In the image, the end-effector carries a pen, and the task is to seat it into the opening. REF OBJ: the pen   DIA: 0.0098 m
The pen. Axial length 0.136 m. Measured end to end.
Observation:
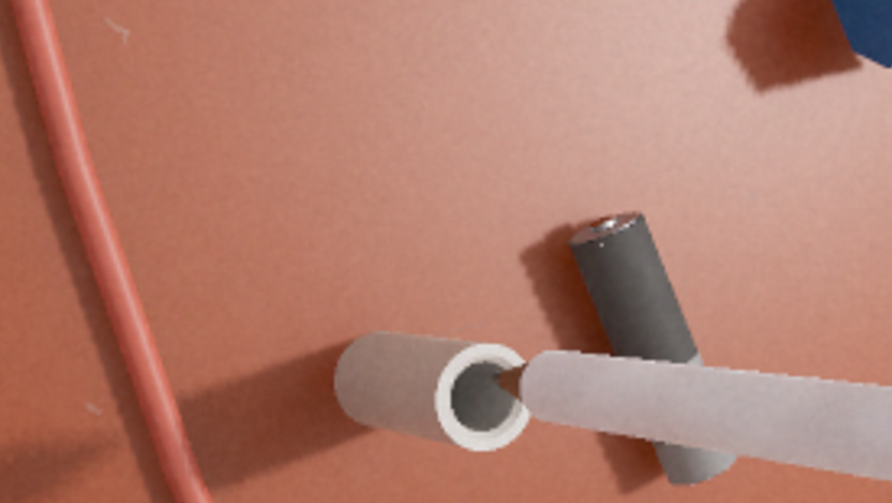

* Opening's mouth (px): (486, 397)
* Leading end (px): (493, 377)
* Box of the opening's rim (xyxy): [453, 361, 518, 432]
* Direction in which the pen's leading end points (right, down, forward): [-0.67, -0.01, 0.75]
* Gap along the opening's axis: 9.7 mm
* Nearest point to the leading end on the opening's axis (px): (517, 402)
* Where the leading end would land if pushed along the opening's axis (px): (463, 373)

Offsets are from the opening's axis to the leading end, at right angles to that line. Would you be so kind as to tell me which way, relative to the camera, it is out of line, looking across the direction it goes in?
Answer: Toward the camera

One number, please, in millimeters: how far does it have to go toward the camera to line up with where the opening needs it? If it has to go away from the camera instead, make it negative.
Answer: -4.4 mm

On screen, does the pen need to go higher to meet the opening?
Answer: No

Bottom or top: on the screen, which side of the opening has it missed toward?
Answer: top

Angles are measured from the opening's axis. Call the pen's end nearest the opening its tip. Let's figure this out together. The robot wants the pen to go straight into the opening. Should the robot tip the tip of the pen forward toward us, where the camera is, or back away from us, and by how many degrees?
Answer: Back away from us, 2 degrees.

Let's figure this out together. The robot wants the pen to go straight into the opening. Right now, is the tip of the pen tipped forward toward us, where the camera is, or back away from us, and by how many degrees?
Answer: Forward toward us, 2 degrees.
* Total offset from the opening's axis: 5.3 mm
